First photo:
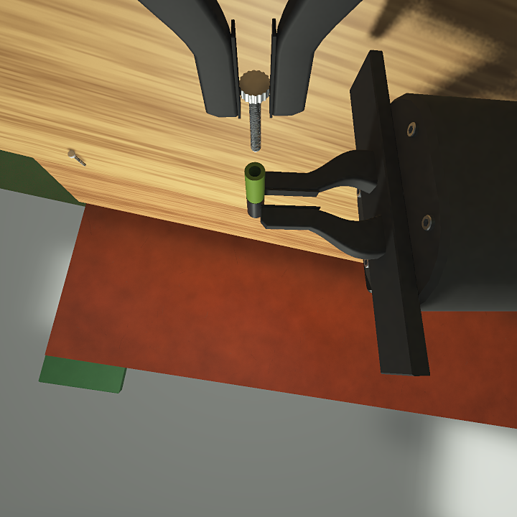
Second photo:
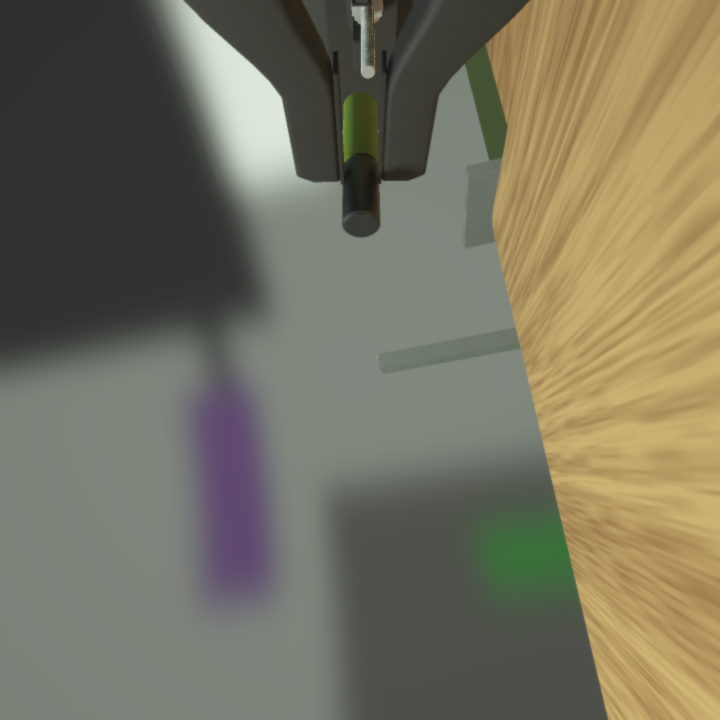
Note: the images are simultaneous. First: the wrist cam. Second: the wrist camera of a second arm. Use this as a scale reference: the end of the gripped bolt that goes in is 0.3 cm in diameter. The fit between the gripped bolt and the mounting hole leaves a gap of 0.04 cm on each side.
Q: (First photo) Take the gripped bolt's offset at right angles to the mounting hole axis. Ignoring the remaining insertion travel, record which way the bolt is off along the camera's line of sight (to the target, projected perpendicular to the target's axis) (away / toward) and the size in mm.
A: Away, 1.7 mm
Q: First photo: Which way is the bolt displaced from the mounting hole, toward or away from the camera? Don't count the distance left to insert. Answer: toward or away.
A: away
